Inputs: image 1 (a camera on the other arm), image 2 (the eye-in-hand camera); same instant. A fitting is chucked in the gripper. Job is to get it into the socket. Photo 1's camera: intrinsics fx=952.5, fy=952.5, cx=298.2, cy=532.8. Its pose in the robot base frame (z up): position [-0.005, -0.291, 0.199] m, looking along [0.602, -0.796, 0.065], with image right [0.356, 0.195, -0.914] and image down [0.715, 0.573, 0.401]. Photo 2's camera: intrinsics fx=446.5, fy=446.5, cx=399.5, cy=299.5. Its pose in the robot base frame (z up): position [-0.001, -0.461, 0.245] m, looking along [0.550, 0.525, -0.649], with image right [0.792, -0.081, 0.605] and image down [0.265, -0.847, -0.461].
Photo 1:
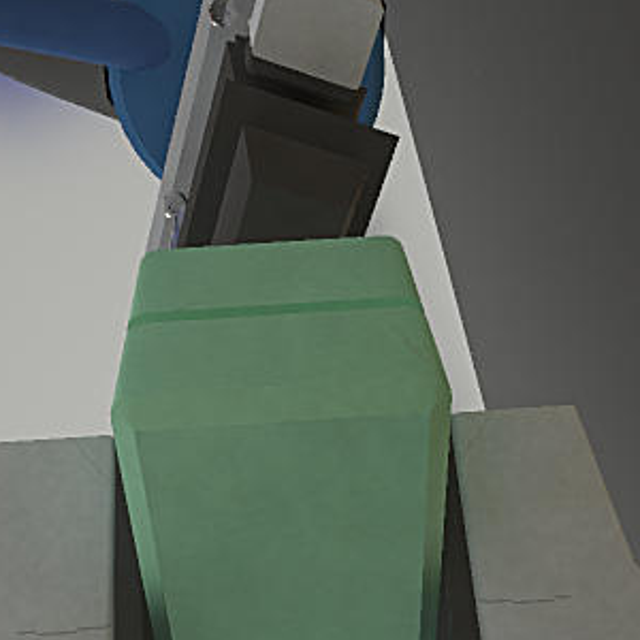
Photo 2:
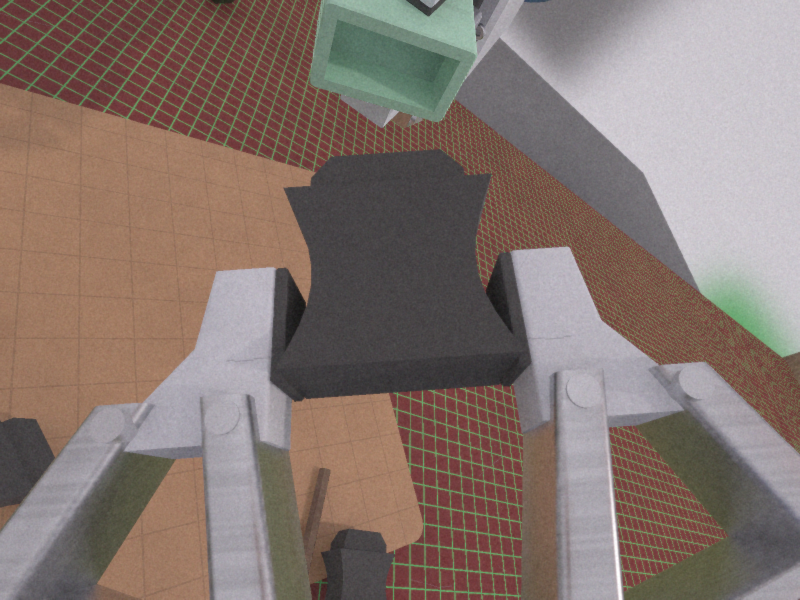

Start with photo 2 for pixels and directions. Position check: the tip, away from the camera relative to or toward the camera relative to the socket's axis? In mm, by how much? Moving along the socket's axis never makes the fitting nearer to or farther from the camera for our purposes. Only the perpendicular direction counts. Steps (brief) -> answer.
Photo 2: tip at [387, 172], socket at [390, 70]
Photo 1: tip at [273, 284], socket at [282, 422]
Let g be the gap along the axis, d the offset away from photo 2's camera, and s the offset to the right in photo 2
s ≈ 0.0 mm
In photo 2 it looks 17.9 mm out along the axis: 0.62 g + 0.79 d = 17.9
In photo 1 it looks 0.0 mm across the axis (right is positive): 0.96 d - 0.28 s = 0.0
Solving: g = 28.9 mm, d = 0.0 mm
So: 0.0 mm
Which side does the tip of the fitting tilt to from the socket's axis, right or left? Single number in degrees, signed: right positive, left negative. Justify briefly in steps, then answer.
Tip at [387, 172]
30 mm back along its center line: [397, 312]
If it were straight, that would be at [382, 311]
The difference has a component of 14.7 px right
At about 5.87 px/mm, that's 14.7 / 5.87 = 2.5 mm
Its tail end leans asin(2.5 / 30) = 5° that way, so its tip points left
So: -5
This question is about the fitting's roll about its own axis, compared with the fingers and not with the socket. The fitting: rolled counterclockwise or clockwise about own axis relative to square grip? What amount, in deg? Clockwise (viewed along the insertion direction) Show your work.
Across its tip, its midline runs from [335, 175] to [438, 168]
Square in the fingers, that would run from [335, 175] to [438, 168]
So it's rolled about 0°
So: 0°
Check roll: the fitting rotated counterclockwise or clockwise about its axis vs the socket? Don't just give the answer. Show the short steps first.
Across its tip, its midline runs from [335, 175] to [438, 168]
Matched to the socket, that would run from [336, 163] to [434, 180]
So it's rolled about 21° counterclockwise
So: counterclockwise
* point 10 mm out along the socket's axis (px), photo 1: [278, 367]
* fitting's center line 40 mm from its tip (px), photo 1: [263, 191]
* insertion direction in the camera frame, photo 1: [0.05, 0.63, -0.78]
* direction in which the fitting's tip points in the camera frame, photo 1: [0.06, 0.56, -0.82]
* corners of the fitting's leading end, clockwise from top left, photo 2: [331, 156], [440, 149], [437, 186], [339, 193]
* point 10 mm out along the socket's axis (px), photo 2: [389, 102]
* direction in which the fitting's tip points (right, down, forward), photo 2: [-0.07, -0.91, 0.40]
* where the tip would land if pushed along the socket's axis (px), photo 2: [390, 70]
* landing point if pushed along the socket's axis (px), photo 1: [282, 422]
